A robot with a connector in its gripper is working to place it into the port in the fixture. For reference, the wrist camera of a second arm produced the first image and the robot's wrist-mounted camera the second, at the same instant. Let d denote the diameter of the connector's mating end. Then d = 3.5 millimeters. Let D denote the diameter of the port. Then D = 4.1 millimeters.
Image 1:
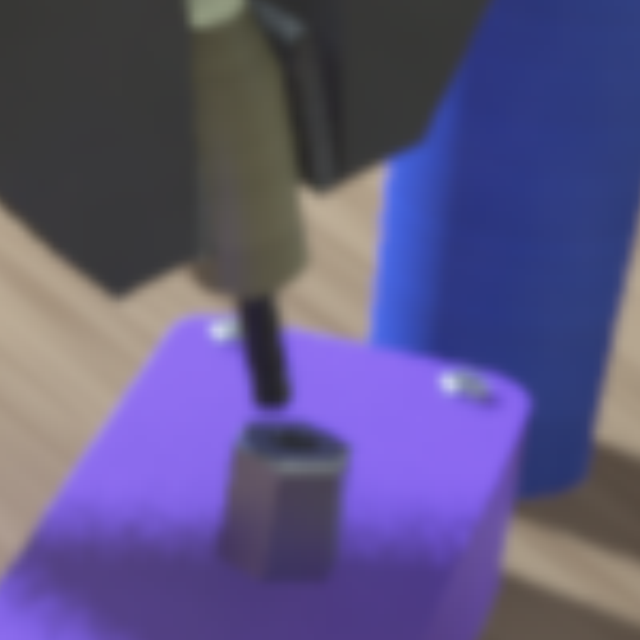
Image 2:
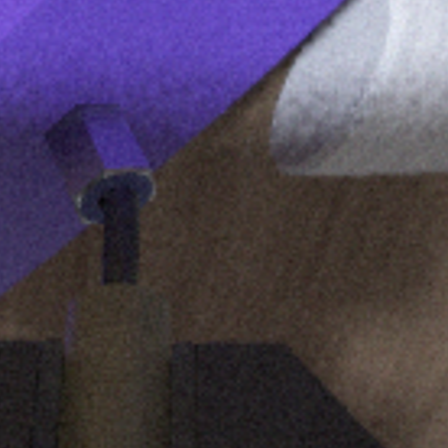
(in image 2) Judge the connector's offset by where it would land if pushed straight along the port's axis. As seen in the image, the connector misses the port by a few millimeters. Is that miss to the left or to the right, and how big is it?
To the right, 0.8 mm
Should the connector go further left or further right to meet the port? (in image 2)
left
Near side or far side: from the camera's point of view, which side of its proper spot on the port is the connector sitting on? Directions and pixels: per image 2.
Near side
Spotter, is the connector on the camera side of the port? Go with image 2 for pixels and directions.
Yes
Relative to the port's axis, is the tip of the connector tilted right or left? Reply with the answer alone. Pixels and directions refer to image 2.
right
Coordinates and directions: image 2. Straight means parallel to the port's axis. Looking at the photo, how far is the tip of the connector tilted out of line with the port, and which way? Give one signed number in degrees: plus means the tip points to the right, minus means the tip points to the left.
20°
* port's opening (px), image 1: [293, 441]
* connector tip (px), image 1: [274, 404]
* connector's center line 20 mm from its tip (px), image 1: [237, 198]
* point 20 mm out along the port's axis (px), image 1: [328, 206]
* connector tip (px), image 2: [122, 193]
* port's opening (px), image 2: [116, 198]
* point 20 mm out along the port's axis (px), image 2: [187, 350]
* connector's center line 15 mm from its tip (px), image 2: [118, 318]
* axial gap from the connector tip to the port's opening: 1.8 mm
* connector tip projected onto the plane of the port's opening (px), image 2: [116, 180]
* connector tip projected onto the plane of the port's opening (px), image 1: [271, 425]
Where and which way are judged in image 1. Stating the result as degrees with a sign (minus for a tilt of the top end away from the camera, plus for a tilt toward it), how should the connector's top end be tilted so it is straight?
-15°
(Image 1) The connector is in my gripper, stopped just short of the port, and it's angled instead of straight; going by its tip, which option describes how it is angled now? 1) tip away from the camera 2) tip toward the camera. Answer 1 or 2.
1
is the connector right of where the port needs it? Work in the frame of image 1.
no
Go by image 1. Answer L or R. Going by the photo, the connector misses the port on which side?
L
